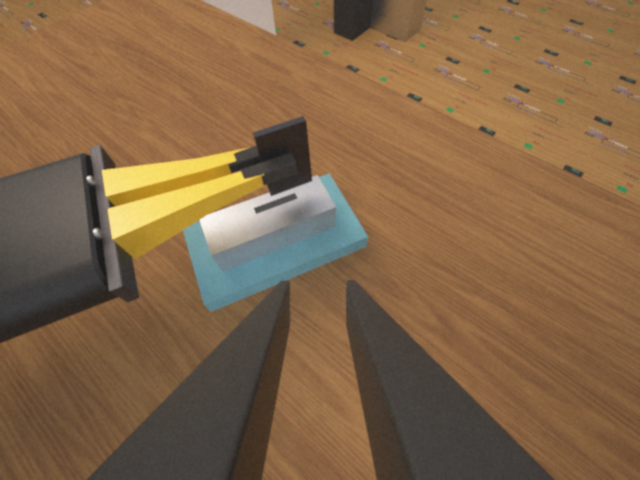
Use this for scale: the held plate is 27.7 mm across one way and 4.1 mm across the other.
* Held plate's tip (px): (290, 186)
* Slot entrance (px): (275, 203)
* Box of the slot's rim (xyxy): [253, 192, 297, 214]
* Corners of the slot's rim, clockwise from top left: (253, 208), (294, 192), (297, 198), (256, 214)
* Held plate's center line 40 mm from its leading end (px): (281, 135)
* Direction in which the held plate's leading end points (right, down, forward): [0.05, 0.53, 0.84]
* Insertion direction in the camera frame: [0.03, 0.50, 0.87]
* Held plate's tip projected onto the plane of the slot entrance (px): (292, 197)
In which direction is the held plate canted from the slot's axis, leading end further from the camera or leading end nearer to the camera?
Nearer
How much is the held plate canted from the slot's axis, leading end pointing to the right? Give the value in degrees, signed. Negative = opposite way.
1
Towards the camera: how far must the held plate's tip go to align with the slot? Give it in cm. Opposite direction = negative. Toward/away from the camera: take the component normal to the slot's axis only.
0.19
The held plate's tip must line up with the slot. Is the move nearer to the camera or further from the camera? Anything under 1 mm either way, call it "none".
Nearer
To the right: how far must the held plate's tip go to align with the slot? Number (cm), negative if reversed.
-1.14
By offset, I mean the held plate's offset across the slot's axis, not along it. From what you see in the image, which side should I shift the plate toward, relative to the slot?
The left
